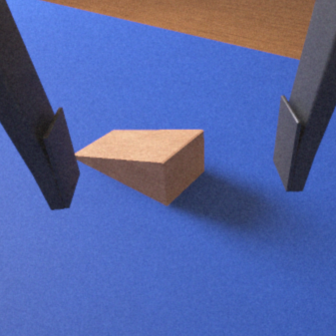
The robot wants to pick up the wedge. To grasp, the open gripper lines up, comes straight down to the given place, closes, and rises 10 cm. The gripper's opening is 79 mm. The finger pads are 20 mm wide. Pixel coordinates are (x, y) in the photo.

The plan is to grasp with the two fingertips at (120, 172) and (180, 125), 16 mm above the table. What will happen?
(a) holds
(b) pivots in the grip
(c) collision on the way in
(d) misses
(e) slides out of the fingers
a
